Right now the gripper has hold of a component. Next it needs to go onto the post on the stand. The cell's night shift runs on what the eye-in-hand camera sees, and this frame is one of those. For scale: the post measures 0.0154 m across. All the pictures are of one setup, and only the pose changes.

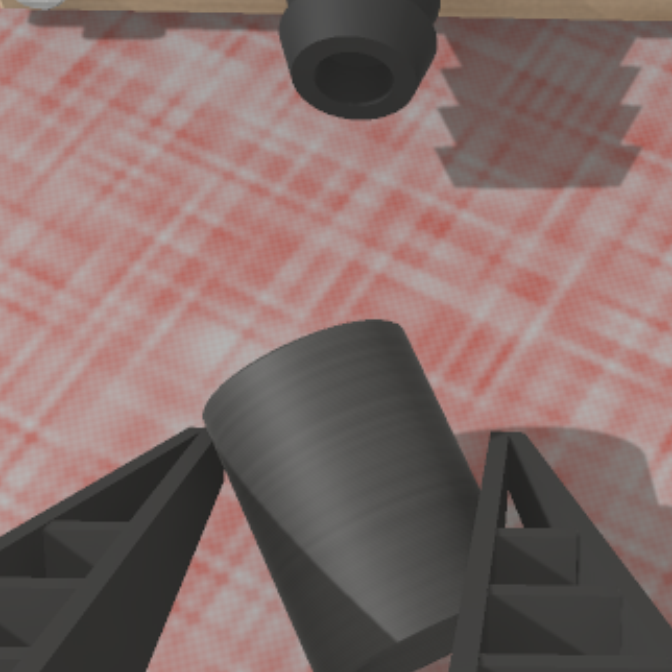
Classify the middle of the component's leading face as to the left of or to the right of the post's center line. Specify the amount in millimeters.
1.5 mm left

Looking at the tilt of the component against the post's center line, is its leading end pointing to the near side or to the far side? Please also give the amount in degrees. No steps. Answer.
12 degrees to the near side

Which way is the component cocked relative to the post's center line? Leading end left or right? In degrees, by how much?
29 degrees left

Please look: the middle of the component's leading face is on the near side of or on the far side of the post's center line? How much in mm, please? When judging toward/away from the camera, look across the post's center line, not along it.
0.9 mm to the far side
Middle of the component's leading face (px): (303, 373)
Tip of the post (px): (354, 79)
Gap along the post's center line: 33.0 mm

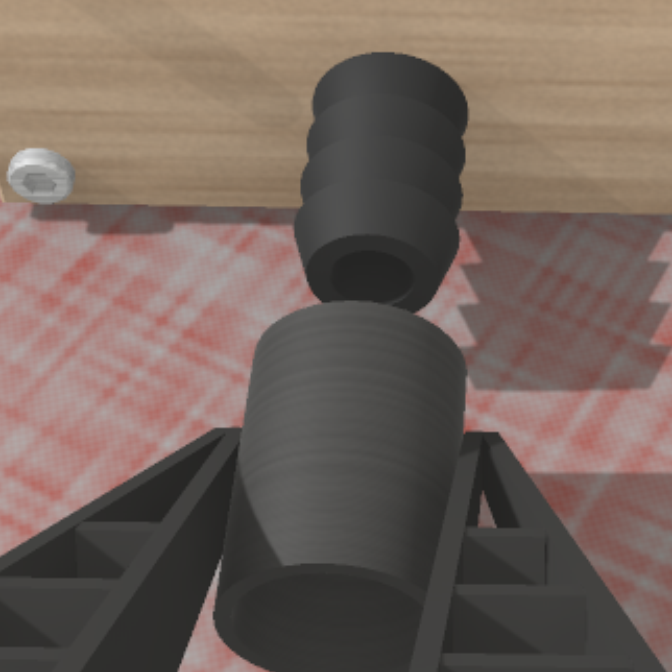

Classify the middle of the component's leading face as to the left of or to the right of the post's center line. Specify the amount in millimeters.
0.1 mm left

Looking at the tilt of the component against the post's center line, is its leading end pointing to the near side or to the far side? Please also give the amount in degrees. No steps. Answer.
0 degrees

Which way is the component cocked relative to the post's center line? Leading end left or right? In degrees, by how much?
0 degrees

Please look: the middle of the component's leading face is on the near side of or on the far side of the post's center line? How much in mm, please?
0.1 mm to the far side
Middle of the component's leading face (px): (361, 367)
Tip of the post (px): (372, 278)
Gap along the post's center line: 10.1 mm

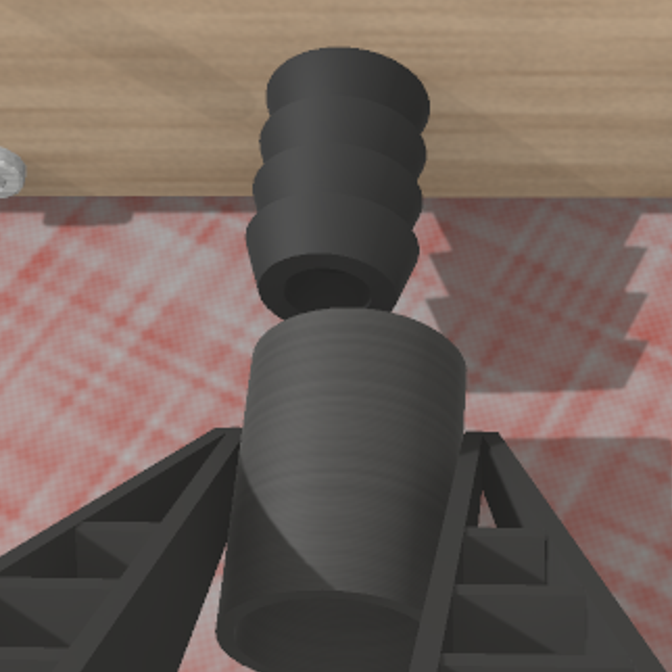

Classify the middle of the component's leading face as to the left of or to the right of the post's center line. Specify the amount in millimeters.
3.4 mm right

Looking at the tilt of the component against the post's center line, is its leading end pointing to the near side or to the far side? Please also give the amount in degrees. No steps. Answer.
0 degrees

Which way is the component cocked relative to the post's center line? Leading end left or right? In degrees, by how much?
0 degrees

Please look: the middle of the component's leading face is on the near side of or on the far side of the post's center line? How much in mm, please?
2.6 mm to the far side
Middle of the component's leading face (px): (360, 365)
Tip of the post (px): (327, 294)
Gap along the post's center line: 5.4 mm

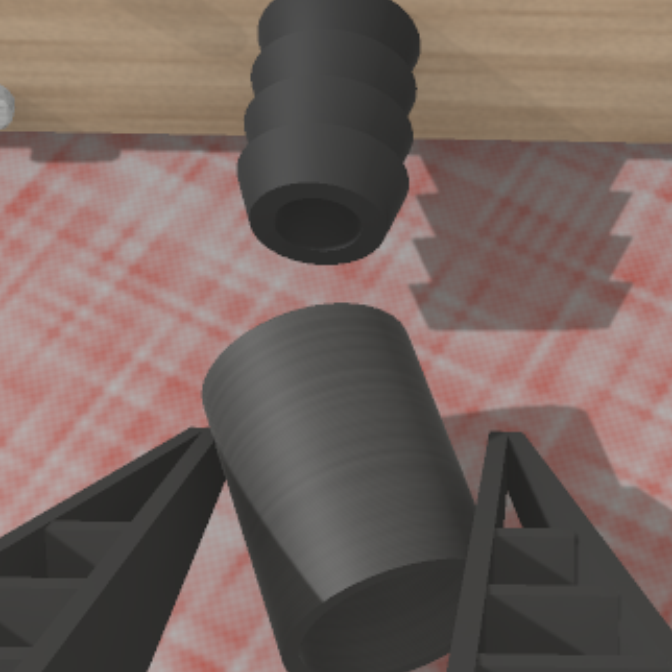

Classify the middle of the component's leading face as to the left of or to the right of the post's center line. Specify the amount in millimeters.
0.5 mm right

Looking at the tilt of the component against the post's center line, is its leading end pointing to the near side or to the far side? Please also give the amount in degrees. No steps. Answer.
5 degrees to the far side

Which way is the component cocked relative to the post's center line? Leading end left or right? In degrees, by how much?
21 degrees left

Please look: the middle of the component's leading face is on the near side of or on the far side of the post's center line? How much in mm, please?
5.7 mm to the far side
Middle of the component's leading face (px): (306, 369)
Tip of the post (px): (317, 225)
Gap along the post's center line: 11.5 mm
